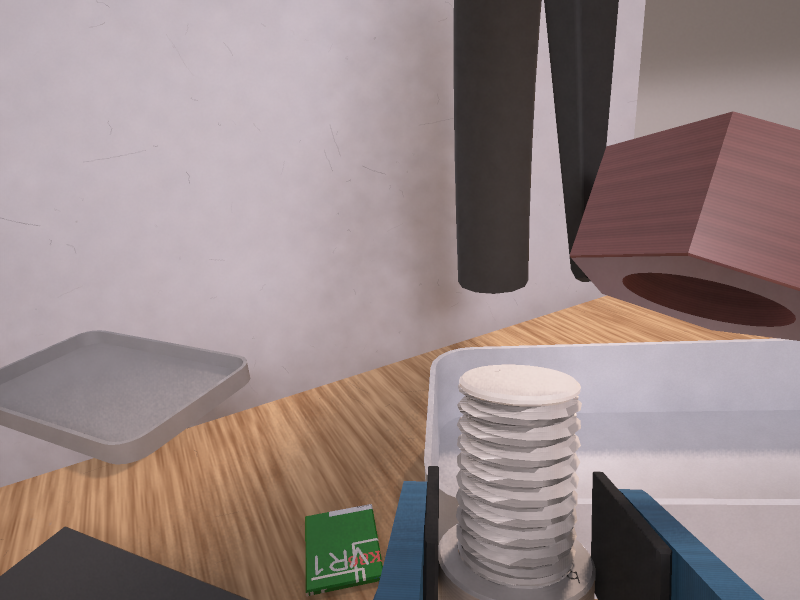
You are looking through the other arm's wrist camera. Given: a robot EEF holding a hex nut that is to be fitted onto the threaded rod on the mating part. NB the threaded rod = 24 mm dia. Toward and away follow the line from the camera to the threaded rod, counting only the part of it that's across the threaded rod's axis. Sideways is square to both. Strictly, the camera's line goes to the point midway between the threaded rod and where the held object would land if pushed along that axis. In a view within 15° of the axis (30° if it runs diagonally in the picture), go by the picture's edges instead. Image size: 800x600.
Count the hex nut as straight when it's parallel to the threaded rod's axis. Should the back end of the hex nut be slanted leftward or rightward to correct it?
It should be slanted leftward.
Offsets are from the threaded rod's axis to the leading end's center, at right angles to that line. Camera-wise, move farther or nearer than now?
Farther
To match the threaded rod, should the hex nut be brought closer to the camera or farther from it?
Farther
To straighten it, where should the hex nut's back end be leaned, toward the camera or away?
It should be leaned toward the camera.
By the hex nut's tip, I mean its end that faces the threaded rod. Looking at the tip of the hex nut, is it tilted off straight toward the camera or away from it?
Toward
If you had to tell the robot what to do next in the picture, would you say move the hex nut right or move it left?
I'd say move it left.
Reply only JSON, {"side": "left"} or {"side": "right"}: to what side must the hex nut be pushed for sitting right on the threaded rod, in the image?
{"side": "left"}
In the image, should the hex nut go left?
Yes
